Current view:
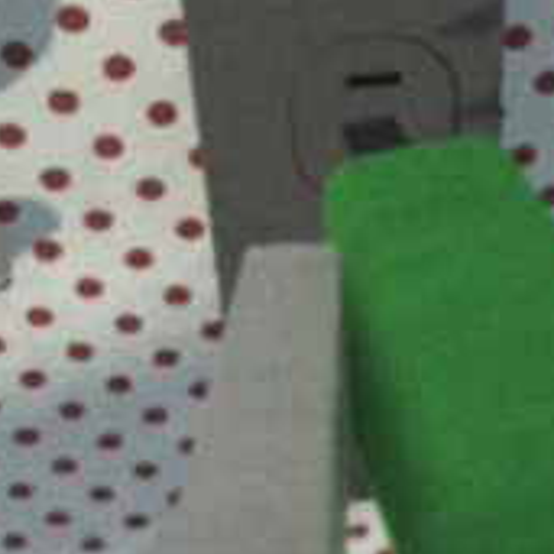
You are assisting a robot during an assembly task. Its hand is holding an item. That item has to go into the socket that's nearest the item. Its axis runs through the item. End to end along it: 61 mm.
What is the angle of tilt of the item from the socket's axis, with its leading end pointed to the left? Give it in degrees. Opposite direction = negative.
10

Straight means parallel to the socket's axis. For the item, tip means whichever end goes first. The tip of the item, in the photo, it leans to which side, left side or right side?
left

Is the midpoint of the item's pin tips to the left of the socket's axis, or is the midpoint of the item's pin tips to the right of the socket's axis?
left

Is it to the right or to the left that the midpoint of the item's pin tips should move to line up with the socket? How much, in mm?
right, 2 mm

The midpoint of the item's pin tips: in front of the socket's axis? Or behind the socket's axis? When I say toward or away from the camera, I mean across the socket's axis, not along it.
in front

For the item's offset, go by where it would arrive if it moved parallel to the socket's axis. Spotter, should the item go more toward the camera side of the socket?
No

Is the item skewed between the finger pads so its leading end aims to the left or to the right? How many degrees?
left, 15°

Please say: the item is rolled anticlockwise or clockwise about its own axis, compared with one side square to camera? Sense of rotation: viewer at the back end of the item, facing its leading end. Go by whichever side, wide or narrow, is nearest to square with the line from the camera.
clockwise

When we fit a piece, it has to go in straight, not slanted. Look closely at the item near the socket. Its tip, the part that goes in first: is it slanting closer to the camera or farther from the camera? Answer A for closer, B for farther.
B

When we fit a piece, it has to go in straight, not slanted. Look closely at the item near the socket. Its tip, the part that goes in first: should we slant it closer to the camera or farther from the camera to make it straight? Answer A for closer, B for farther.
A
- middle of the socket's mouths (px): x=375, y=123
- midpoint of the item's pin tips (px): x=369, y=173
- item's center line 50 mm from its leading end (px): x=545, y=527
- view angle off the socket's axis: 36°
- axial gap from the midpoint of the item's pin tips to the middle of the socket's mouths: 12 mm
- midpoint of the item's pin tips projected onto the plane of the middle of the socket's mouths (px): x=360, y=114
